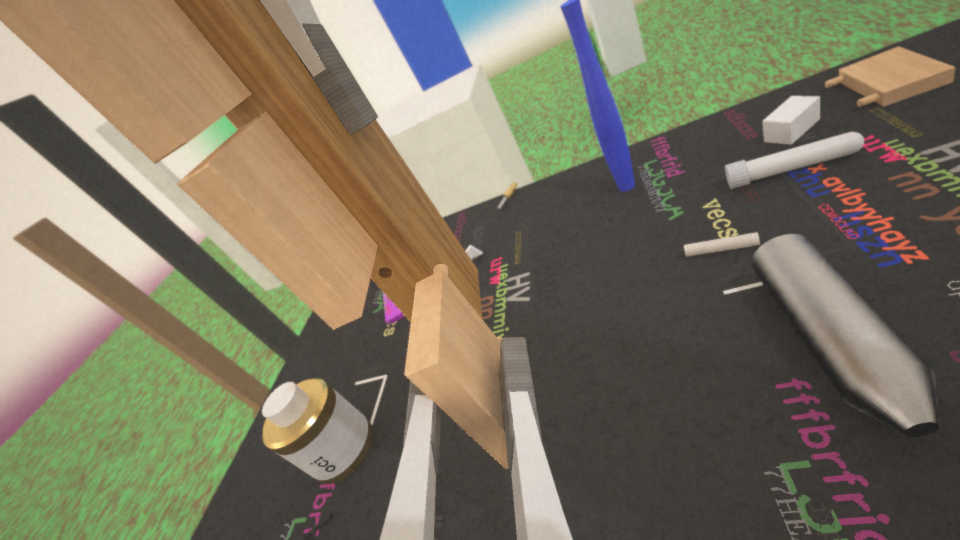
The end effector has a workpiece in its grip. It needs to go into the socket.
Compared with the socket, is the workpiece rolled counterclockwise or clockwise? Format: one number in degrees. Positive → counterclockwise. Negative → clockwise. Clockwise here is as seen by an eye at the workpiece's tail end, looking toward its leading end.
2

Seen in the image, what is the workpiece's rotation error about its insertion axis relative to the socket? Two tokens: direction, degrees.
anticlockwise 2

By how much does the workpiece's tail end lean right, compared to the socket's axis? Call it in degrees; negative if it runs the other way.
-1

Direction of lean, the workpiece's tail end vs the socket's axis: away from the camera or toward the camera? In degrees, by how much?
1° toward

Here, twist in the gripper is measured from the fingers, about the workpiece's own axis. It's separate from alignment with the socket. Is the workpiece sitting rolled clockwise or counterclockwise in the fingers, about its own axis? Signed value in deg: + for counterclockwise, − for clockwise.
30

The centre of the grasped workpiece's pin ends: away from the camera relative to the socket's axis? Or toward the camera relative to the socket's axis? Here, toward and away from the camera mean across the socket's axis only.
Toward

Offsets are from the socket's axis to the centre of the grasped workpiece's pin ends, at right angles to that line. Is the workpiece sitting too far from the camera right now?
No
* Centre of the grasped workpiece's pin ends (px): (471, 306)
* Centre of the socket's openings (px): (415, 307)
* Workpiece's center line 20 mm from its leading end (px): (473, 346)
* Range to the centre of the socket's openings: 17.5 cm
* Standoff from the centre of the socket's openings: 12.1 mm
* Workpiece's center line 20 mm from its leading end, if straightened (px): (474, 347)
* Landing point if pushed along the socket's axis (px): (470, 286)
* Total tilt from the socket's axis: 1°
